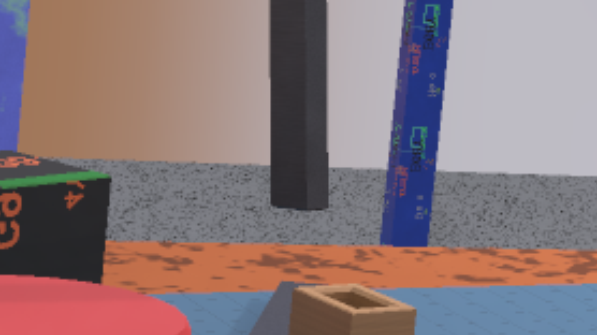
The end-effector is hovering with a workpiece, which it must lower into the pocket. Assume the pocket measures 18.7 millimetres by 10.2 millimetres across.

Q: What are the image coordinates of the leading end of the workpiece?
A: [299, 208]

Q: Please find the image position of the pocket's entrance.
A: [354, 297]

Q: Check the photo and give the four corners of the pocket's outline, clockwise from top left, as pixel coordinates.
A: [315, 289], [351, 287], [394, 305], [357, 307]

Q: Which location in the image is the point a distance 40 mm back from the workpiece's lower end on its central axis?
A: [298, 43]

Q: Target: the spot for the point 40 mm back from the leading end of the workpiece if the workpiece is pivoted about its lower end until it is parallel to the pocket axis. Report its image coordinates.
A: [315, 45]

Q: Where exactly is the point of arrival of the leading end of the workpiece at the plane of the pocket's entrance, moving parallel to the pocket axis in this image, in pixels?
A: [291, 291]

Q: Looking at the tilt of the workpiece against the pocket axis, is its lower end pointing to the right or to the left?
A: Right

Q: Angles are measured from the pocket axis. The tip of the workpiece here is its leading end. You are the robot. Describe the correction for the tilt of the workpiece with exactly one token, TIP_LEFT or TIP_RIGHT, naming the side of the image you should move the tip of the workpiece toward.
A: TIP_LEFT

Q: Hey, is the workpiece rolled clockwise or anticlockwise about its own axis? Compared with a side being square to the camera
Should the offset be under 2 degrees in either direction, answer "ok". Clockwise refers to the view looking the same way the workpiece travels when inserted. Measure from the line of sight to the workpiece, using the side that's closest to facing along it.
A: Anticlockwise

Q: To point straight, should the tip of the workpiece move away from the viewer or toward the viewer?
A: away

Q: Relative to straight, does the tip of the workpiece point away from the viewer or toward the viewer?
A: toward

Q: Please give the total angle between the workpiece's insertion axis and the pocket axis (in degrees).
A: 8 degrees
